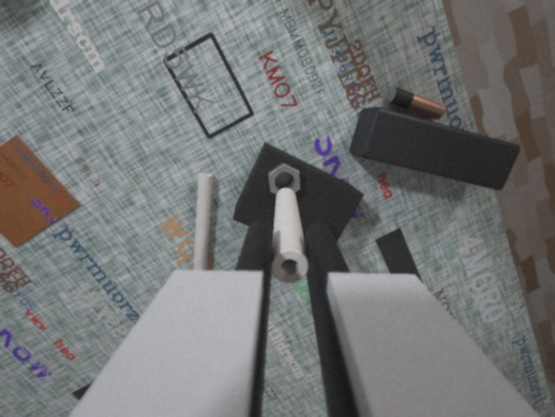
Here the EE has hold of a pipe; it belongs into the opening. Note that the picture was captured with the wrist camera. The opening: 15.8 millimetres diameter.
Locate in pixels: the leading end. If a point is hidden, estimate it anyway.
[285, 197]
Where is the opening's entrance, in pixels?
[284, 181]
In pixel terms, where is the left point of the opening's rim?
[274, 182]
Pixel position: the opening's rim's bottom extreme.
[284, 191]
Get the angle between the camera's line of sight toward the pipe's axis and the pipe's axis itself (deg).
14°
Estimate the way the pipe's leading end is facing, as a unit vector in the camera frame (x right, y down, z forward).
[-0.01, -0.28, 0.96]
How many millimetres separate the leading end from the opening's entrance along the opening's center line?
Can't tell exactly from nearly end-on: probably 35 to 59 mm. A look from the side would settle it.
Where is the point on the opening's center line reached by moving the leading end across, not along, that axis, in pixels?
[290, 194]
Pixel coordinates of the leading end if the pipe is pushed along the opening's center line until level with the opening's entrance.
[280, 184]
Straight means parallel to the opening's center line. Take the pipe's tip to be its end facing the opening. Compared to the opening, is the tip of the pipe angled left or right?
Right.
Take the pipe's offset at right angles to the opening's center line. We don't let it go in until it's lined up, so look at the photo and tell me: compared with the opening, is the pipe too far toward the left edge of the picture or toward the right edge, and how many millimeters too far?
Toward the left edge, 3.2 mm
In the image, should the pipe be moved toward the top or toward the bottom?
Top
